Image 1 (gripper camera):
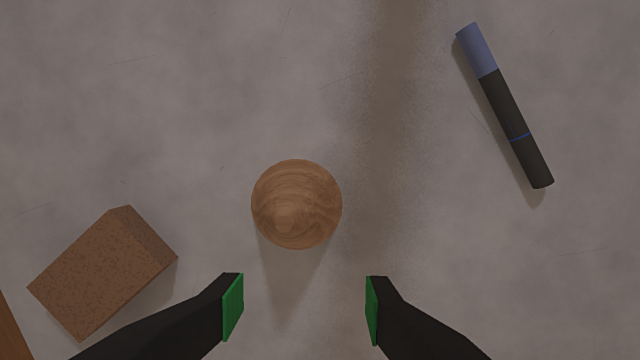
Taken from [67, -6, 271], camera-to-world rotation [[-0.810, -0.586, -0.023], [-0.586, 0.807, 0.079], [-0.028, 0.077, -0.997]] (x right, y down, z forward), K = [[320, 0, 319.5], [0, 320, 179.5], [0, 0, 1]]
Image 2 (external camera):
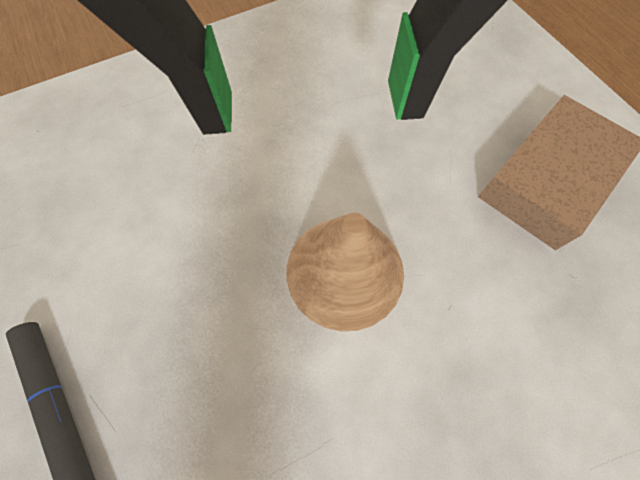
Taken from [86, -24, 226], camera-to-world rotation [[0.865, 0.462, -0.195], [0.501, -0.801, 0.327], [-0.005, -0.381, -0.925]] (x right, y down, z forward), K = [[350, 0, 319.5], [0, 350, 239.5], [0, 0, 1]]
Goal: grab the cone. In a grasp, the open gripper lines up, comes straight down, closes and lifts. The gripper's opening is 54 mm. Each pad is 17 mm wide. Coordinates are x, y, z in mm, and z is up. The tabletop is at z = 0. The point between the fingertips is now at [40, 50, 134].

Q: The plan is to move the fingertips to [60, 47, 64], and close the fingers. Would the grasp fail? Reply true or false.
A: false

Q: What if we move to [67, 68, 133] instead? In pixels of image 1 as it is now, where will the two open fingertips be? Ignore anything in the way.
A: [172, 286] and [292, 289]

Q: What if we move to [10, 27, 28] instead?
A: [328, 232] and [399, 233]
